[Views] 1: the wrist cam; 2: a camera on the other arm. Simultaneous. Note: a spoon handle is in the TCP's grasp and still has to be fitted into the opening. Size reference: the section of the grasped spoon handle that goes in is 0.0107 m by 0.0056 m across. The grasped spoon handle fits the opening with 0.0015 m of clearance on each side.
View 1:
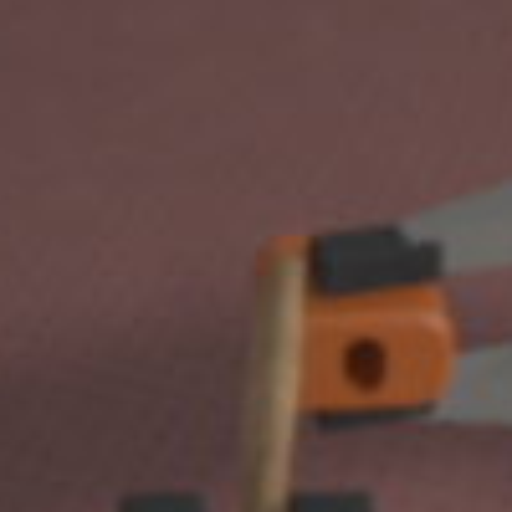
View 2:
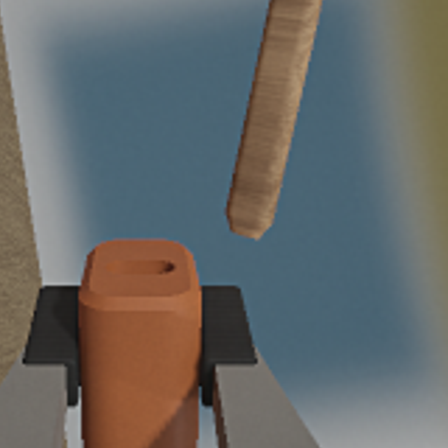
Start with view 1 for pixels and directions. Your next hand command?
Tilt the spoon handle's tail end 3.4° right and 11.4° farther from the camera, pivoting on its leading end. Roll it 31.9° counterclockwise, as seen from its tail end. Shift the spoon handle 12 mm right and 25 mm farther from the camera. Then guide it straight in.
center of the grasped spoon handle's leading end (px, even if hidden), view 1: (281, 273)
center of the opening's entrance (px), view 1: (364, 366)
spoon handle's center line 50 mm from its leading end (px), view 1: (272, 375)
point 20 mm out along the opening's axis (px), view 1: (377, 424)
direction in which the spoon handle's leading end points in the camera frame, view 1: [0.04, -0.37, 0.93]
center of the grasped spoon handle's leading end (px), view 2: (244, 235)
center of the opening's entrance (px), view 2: (140, 266)
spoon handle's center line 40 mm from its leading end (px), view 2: (285, 48)
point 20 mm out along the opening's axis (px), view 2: (140, 166)
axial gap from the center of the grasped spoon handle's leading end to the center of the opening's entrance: 2 mm
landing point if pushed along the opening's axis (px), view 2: (244, 242)
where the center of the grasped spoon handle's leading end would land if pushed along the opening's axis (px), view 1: (280, 269)
